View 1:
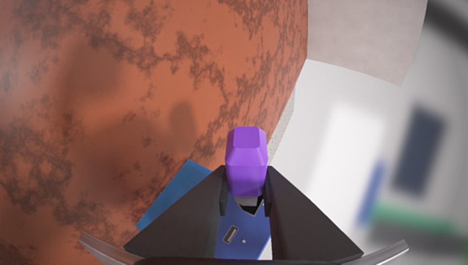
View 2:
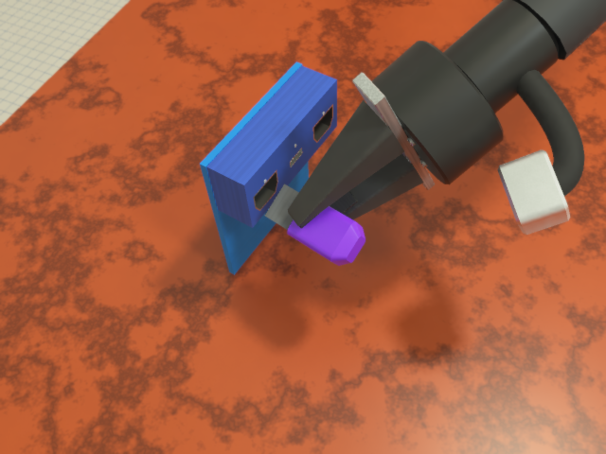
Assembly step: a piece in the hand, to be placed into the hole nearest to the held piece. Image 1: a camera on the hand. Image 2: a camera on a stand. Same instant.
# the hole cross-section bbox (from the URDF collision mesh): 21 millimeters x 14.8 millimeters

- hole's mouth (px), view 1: (251, 199)
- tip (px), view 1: (245, 192)
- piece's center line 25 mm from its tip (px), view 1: (246, 172)
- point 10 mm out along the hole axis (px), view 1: (251, 193)
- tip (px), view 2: (279, 203)
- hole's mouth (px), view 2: (266, 192)
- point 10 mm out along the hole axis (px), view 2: (281, 199)
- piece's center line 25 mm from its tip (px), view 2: (314, 224)
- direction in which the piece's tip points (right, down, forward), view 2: [-0.77, -0.47, 0.42]
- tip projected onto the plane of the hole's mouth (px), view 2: (267, 197)
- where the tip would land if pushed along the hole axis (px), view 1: (246, 196)
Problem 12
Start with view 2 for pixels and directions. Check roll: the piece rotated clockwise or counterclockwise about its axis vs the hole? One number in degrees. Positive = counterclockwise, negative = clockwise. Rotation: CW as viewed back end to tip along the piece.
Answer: 27.3
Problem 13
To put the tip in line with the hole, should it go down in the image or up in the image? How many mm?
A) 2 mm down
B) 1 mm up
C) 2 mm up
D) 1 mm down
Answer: C
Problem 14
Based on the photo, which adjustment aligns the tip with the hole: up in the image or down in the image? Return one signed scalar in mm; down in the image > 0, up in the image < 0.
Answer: -2
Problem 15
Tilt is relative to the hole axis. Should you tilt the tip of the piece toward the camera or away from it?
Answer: toward
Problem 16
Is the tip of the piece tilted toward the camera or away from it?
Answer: away
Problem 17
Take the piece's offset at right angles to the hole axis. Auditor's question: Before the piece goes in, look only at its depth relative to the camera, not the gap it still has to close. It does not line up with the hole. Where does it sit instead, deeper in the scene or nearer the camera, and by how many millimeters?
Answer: Deeper in the scene, 4 mm
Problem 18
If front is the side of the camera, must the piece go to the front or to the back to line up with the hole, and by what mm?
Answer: To the front, 4 mm.
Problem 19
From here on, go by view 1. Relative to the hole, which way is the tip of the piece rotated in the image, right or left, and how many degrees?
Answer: Left, 5.5 degrees
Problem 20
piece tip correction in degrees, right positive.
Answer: 5.5
